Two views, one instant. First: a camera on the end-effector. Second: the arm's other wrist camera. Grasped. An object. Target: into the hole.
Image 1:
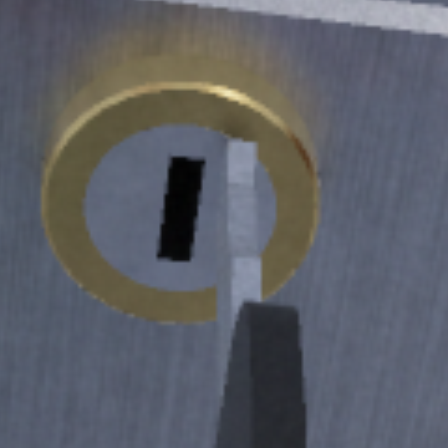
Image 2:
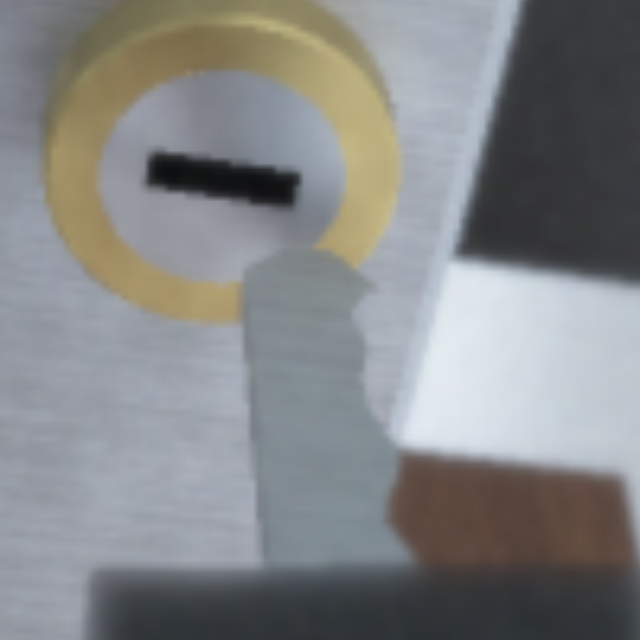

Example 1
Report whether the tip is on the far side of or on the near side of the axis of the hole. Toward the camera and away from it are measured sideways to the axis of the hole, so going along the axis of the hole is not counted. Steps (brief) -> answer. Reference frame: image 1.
Image 1: tip at (235, 163), hole at (180, 209)
Image 2: tip at (308, 261), hole at (222, 179)
Let g be the gap along the axis, d the offset away from image 1's camera, and s the offset to the right in image 1
s ≈ 4.0 mm
In image 1 it looks -3.3 mm out along the axis: 0.51 g + 0.86 d - 0.02 s = -3.3
In image 2 it looks 4.6 mm across the axis (right is positive): -0.99 d - 0.11 s = 4.6
Solving: g = 2.3 mm, d = -5.1 mm
=> Near side
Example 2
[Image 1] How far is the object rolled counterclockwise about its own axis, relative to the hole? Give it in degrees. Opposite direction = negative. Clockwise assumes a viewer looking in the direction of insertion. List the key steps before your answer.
Across its tip, its midline runs from (222, 162) to (248, 164)
Matched to the hole, that would run from (222, 161) to (248, 164)
So it's rolled about 0°
=> 0
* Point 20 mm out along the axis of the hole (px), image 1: (180, 361)
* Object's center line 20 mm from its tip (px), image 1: (240, 314)
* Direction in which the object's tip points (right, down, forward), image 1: [-0.05, -0.60, 0.80]
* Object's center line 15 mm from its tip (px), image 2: (326, 413)
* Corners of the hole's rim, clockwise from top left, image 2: (150, 149), (302, 171), (293, 208), (143, 187)
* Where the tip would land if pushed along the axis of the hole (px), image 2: (306, 241)
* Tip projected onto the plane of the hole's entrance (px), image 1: (235, 148)
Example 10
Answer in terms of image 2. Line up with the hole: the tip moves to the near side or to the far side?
Near side
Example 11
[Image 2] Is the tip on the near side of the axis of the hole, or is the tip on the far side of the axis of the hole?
Far side
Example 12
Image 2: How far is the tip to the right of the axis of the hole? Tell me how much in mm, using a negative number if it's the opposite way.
4.5
